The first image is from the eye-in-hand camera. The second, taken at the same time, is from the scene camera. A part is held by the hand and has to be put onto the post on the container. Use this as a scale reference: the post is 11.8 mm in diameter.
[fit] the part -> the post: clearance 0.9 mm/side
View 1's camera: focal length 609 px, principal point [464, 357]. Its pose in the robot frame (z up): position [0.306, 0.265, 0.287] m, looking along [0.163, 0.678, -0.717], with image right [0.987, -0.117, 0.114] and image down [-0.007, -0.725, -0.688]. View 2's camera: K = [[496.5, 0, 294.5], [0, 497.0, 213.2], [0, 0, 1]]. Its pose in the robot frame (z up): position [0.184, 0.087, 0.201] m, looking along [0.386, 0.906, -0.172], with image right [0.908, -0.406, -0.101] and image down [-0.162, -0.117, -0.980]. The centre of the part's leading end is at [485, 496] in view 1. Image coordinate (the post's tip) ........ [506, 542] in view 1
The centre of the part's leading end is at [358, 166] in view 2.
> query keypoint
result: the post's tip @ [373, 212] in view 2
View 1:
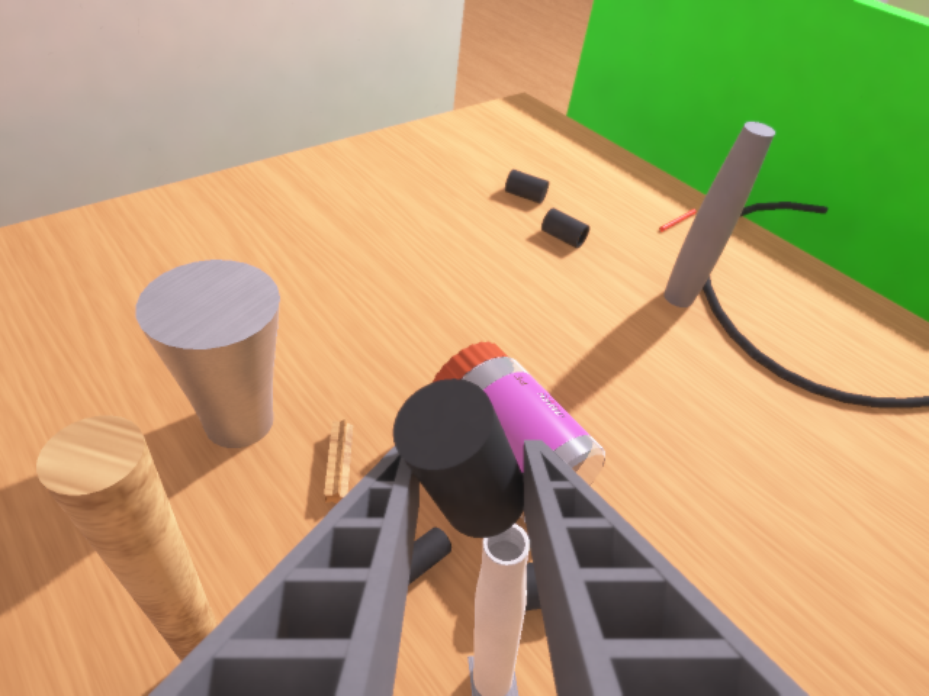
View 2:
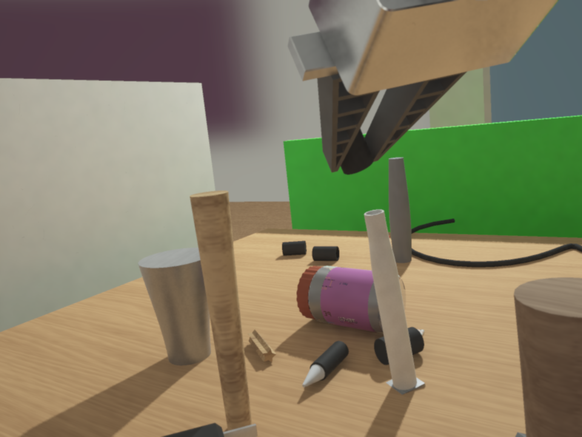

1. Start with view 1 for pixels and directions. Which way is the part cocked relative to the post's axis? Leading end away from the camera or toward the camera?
away
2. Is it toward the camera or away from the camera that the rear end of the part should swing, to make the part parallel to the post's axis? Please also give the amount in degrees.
away, 6°
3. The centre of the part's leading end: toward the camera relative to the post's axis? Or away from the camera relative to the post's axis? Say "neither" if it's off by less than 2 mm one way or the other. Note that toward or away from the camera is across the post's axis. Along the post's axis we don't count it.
toward
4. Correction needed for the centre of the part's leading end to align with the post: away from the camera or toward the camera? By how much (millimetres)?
away, 4.5 mm
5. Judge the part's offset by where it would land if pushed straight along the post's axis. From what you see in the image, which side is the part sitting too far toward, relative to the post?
The left
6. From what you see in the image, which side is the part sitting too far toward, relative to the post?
The left
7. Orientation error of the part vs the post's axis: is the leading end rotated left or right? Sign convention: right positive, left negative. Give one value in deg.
15
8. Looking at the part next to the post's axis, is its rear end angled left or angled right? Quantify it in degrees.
left, 15°
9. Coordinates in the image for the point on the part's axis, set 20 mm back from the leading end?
[459, 451]
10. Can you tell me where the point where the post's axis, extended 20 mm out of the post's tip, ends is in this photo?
[509, 502]
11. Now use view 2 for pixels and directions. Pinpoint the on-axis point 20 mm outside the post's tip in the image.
[367, 179]
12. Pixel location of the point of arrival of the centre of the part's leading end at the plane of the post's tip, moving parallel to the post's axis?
[367, 216]
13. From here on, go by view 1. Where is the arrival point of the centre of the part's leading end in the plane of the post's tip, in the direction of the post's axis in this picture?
[482, 557]
